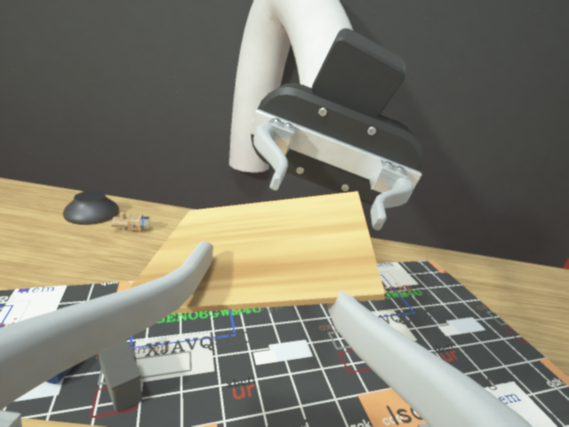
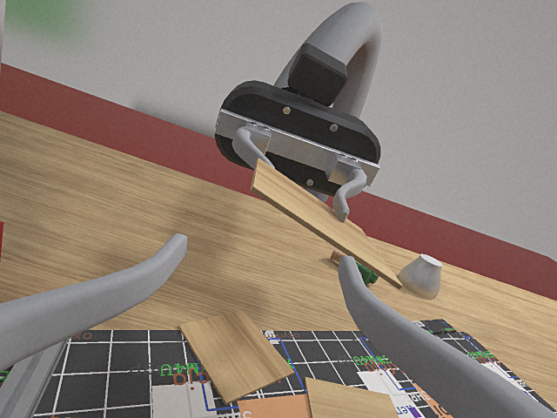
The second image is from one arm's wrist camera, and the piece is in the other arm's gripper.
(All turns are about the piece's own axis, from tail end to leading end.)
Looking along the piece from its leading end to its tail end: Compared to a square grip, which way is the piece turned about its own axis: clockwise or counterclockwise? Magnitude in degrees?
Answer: 15.7° clockwise

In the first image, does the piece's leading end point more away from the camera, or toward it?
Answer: Away
